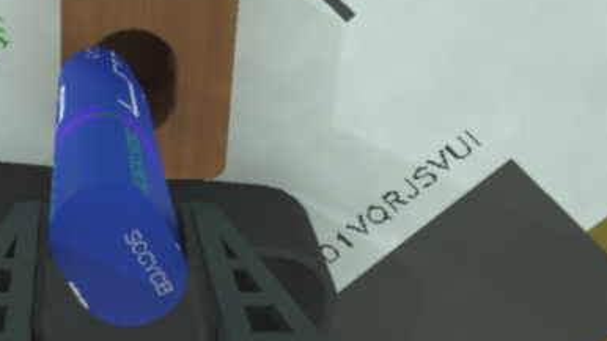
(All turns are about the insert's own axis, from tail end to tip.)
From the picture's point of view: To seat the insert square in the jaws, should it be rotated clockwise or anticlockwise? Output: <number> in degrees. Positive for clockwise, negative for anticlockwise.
30

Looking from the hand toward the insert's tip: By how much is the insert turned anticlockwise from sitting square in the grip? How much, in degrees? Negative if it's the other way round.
30

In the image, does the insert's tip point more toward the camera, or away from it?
away

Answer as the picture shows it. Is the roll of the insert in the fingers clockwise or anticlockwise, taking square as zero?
anticlockwise
